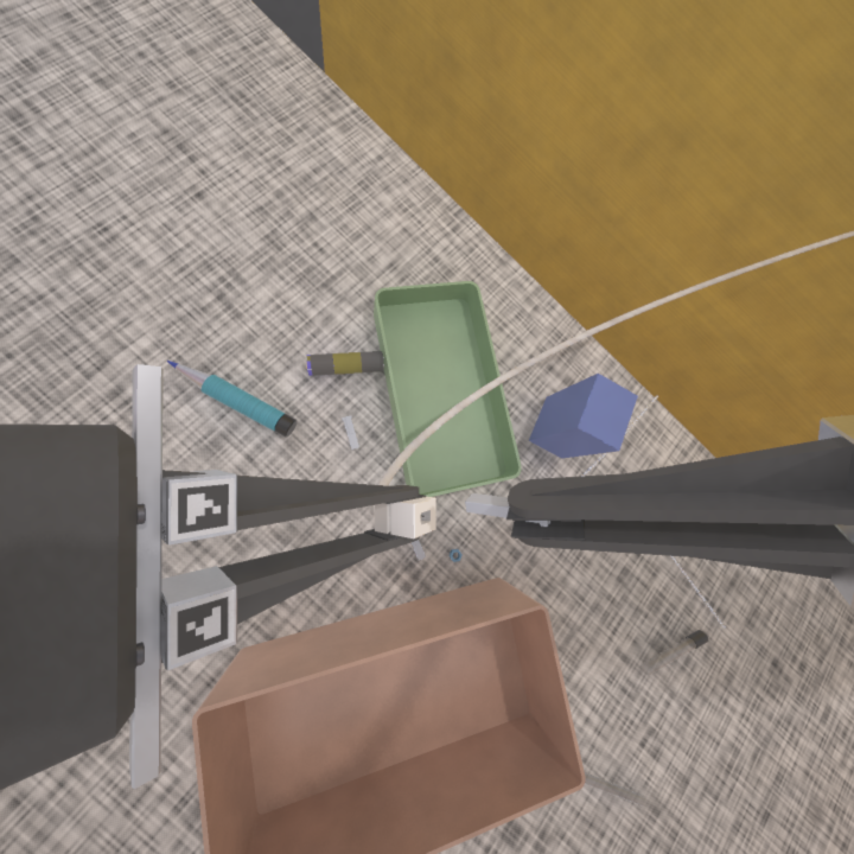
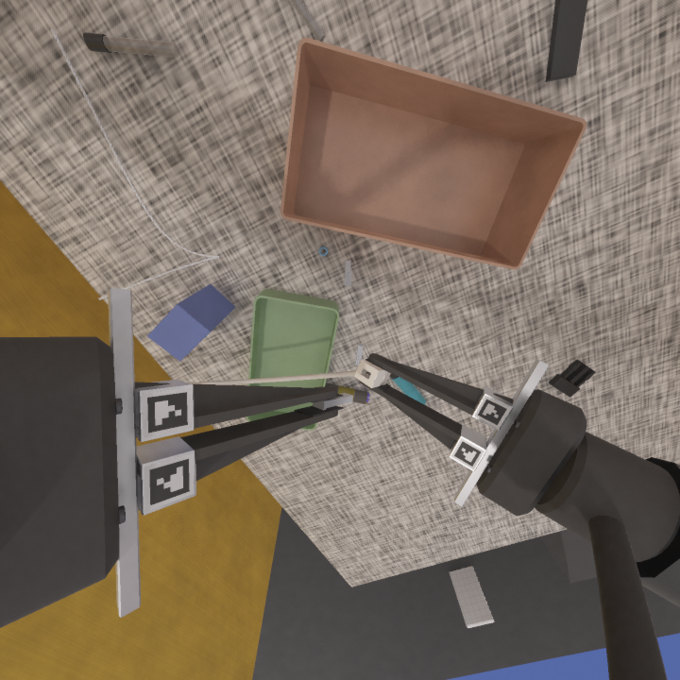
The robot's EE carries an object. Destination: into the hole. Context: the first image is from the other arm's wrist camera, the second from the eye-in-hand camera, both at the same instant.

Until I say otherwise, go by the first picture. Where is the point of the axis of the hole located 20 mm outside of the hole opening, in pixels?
(467, 523)
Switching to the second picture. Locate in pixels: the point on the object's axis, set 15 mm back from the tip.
(334, 400)
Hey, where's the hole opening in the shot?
(365, 373)
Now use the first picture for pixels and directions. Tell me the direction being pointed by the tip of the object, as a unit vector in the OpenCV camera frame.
[-0.84, -0.01, 0.54]
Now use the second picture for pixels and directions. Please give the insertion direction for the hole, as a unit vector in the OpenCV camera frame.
[0.61, 0.00, 0.80]
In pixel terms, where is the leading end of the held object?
(348, 397)
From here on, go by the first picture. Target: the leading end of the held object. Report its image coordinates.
(469, 502)
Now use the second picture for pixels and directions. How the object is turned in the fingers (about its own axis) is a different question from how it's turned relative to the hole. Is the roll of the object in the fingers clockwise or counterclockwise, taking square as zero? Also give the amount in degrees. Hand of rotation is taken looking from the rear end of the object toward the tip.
9° clockwise
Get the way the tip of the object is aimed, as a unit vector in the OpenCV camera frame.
[0.62, 0.04, 0.79]
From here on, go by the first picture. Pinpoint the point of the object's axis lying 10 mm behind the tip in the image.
(494, 505)
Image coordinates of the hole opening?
(425, 517)
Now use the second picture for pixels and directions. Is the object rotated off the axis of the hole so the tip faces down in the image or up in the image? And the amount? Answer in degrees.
2° down
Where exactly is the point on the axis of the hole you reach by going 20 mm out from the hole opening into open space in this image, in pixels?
(349, 376)
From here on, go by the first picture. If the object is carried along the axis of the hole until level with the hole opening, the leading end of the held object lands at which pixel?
(414, 496)
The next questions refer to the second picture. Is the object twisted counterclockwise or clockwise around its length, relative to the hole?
counterclockwise
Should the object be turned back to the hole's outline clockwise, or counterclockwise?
clockwise
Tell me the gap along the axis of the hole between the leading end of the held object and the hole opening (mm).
25.1
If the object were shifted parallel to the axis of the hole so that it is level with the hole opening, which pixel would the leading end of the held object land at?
(368, 391)
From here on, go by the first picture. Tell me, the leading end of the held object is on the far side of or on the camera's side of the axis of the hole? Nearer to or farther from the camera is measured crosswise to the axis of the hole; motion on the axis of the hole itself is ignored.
camera's side
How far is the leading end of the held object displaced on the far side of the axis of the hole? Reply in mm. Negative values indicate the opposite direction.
-10.2
